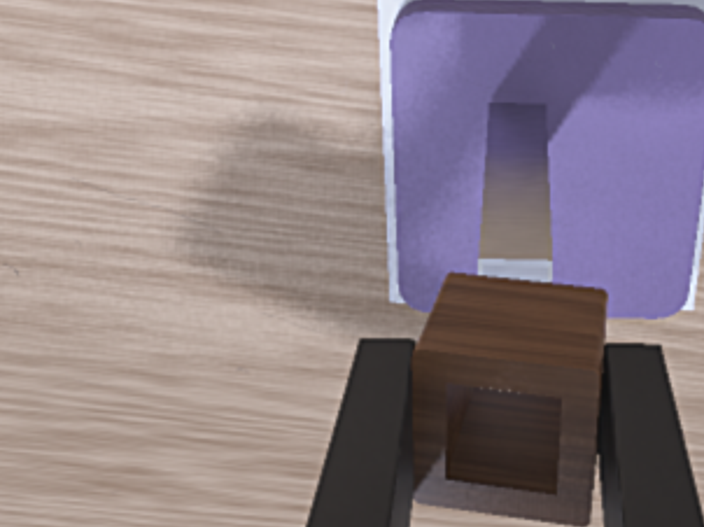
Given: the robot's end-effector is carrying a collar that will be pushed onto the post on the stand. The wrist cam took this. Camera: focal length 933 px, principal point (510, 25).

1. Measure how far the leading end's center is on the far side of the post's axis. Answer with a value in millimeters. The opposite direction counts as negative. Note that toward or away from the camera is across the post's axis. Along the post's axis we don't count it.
-1.6
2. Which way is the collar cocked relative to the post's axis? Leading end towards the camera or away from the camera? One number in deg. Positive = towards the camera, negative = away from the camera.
-10
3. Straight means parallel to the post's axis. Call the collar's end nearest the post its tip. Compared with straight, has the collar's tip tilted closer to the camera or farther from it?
Farther from the camera.
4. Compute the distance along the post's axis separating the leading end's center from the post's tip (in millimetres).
13.6
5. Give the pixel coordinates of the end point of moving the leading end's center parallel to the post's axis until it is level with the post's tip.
(523, 284)
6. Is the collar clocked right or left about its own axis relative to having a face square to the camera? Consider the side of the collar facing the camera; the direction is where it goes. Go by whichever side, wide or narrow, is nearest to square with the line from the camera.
left
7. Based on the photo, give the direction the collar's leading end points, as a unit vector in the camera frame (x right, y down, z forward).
[0.16, -0.26, 0.95]
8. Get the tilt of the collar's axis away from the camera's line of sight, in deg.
35
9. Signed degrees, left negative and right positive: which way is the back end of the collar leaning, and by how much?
-8°
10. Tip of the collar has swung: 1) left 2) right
2
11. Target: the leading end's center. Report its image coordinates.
(523, 350)
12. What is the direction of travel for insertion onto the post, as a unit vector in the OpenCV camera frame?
[0.01, -0.42, 0.91]
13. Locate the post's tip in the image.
(514, 292)
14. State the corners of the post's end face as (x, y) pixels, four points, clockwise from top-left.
(482, 265), (548, 267), (545, 317), (482, 316)
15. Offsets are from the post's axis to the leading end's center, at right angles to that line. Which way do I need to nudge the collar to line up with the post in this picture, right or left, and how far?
Left, 1.4 mm
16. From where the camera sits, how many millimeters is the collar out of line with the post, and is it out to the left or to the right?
1.4 mm, to the right
